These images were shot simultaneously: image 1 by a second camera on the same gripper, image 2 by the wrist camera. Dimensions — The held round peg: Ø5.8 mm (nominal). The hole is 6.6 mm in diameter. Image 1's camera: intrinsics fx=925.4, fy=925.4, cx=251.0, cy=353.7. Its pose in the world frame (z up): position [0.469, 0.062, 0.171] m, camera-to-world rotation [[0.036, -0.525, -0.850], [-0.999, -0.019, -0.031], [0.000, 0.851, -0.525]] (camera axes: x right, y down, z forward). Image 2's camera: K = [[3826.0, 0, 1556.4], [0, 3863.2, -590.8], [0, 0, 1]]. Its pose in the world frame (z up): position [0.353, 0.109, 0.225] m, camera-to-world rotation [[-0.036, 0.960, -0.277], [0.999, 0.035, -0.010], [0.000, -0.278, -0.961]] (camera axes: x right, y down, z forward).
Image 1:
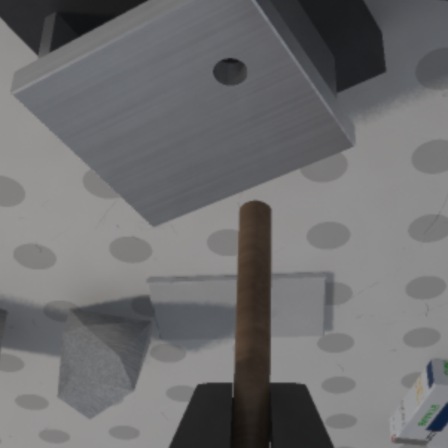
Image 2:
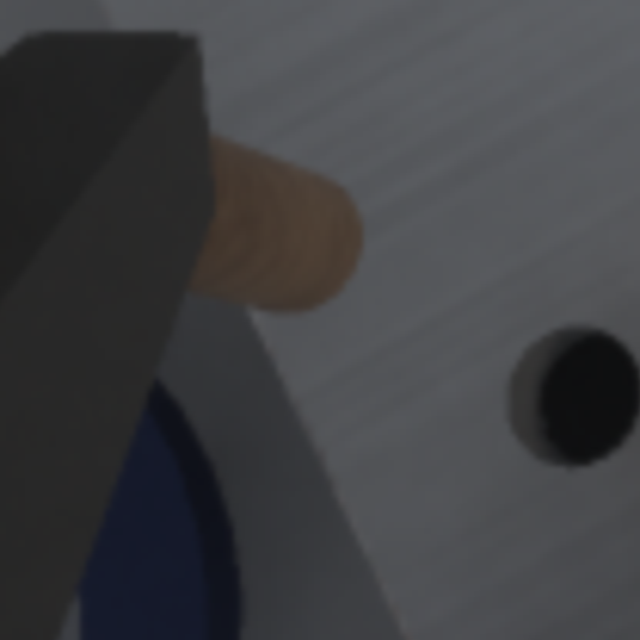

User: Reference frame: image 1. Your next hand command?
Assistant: Shift the held round peg 4.7 mm left and 5.1 mm to the near side. Then push it straight in.
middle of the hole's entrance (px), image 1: (230, 72)
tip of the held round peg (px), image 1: (255, 209)
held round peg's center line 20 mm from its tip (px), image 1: (253, 303)
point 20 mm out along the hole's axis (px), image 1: (229, 150)
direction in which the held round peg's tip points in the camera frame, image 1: [0.02, -0.86, 0.51]
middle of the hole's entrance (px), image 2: (574, 396)
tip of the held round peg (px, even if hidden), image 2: (296, 243)
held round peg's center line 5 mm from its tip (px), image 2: (259, 232)
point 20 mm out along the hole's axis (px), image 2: (460, 381)
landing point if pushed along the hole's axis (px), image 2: (486, 286)
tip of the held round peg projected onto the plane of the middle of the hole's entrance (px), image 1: (255, 93)
